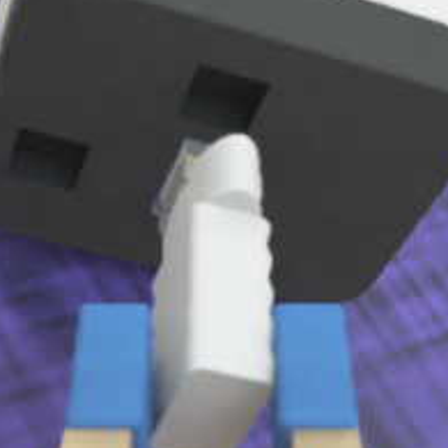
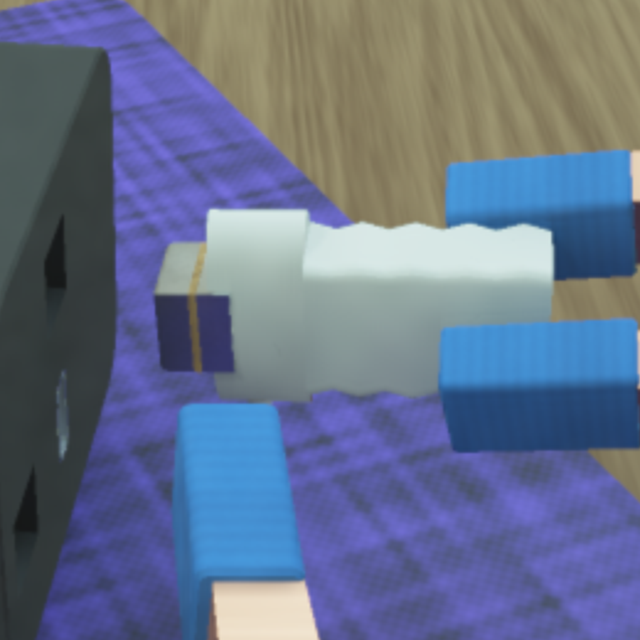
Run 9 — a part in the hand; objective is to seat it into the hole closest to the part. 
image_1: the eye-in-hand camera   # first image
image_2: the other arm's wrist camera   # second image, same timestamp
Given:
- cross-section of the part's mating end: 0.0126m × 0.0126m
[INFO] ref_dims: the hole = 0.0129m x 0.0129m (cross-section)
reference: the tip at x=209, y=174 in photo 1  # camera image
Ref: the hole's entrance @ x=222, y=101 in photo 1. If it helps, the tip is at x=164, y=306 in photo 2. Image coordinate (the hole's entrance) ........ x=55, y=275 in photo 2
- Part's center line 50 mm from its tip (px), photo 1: x=209, y=416
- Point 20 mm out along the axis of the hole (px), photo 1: x=221, y=185
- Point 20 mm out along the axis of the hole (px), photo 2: x=200, y=287
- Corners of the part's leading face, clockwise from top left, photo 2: x=167, y=245, x=174, y=317, x=160, y=367, x=153, y=294
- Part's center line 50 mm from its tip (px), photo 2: x=546, y=314
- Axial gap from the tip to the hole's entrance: 15.2 mm
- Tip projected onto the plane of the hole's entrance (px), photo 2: x=55, y=297
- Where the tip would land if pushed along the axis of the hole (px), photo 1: x=211, y=111
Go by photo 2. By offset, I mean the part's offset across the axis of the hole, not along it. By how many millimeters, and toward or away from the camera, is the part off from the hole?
0.8 mm away from the camera.
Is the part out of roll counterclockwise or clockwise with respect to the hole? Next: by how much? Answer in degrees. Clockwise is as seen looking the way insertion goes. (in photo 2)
0°
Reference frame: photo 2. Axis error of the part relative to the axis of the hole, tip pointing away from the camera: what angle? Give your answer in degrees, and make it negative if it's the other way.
+3
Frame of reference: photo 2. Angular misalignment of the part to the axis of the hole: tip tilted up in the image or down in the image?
Down
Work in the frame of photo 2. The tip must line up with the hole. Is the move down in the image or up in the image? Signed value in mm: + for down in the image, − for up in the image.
-3.0
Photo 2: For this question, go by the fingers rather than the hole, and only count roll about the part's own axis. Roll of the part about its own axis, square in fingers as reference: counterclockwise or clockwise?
Clockwise
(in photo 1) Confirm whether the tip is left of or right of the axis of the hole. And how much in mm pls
Left, 1.9 mm
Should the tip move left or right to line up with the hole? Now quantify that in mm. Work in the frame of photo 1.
Right, 1.9 mm
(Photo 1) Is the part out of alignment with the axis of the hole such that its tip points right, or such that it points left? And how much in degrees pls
Left, 1°
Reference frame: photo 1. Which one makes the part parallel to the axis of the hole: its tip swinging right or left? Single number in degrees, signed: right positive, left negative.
+1
